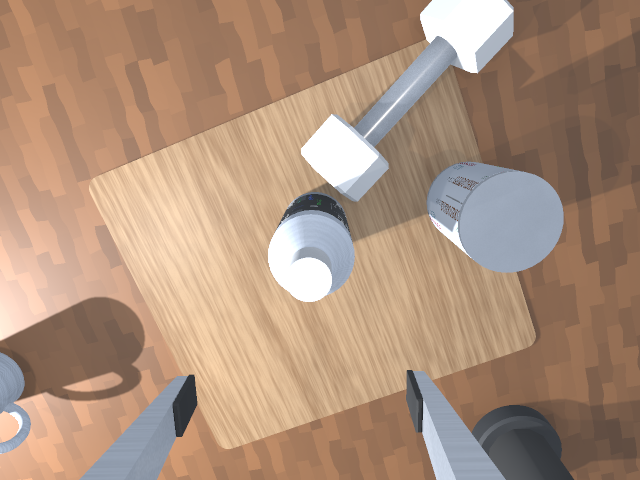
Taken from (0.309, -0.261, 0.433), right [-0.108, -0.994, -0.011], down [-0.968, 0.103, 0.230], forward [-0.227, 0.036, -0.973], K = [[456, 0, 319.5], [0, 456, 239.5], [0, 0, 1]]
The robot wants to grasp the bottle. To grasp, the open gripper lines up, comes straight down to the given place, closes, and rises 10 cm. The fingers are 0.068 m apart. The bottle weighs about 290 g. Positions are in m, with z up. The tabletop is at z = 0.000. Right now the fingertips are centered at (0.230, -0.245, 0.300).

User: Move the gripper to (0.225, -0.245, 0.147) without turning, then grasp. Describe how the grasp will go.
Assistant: It's held firmly, and lifts cleanly.

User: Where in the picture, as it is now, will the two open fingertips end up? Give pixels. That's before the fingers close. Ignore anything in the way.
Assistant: (261, 267) and (365, 265)
